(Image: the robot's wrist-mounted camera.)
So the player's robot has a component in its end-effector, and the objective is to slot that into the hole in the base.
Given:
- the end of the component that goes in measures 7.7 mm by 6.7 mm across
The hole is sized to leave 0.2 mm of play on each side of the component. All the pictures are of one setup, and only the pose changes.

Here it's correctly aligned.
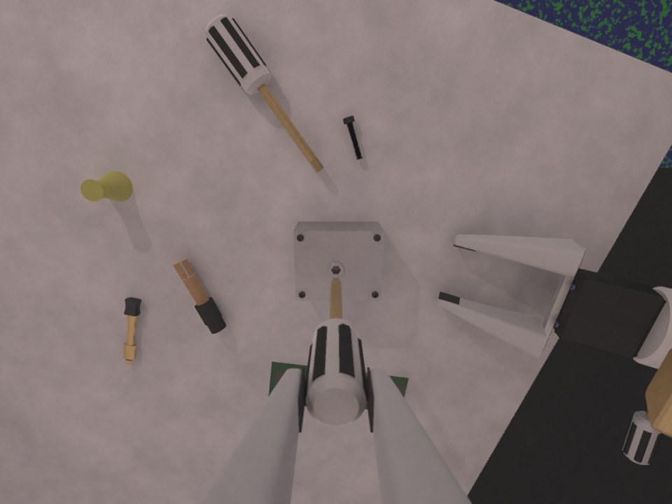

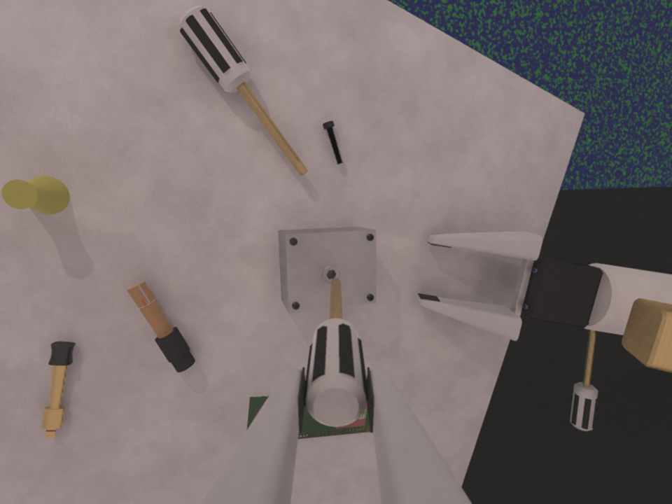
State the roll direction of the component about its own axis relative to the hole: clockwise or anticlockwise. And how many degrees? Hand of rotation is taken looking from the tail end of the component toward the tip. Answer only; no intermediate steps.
anticlockwise, 0.1°

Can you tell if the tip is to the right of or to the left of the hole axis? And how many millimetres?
right, 0.3 mm
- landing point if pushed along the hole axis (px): (331, 278)

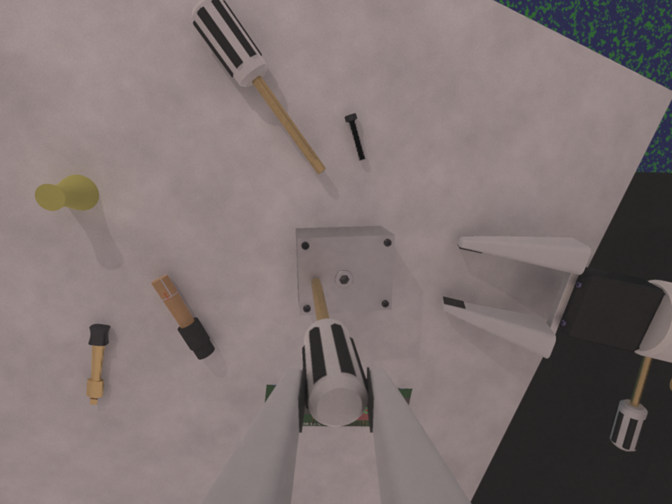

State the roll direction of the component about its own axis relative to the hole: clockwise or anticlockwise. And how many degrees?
0.0°

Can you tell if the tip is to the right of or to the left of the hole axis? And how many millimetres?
left, 20.2 mm
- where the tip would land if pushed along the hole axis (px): (316, 282)

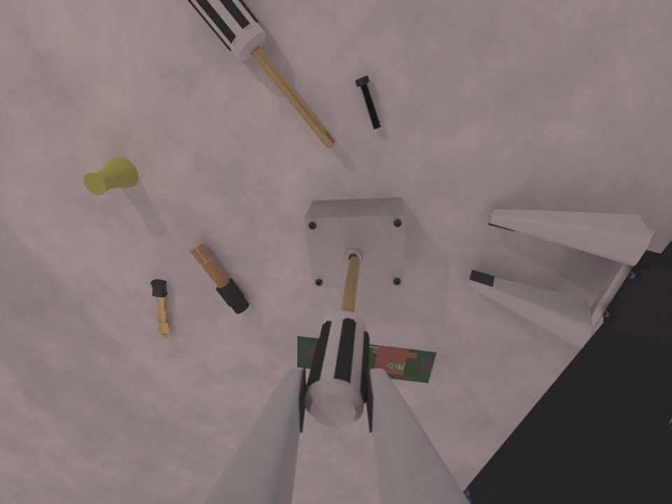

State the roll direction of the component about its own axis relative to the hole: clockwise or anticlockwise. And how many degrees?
anticlockwise, 3.5°

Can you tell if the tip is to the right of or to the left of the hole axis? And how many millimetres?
right, 1.3 mm
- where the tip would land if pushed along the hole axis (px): (355, 254)

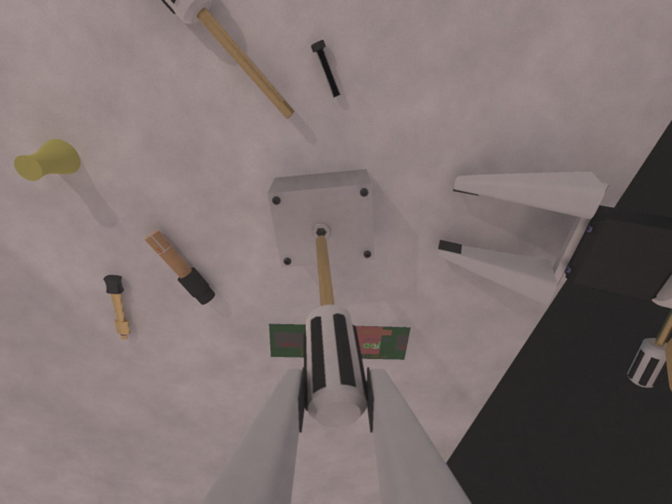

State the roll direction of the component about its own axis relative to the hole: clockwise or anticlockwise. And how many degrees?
clockwise, 5.3°

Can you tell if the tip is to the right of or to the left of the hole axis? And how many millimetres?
0.0 mm
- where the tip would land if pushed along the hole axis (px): (321, 232)
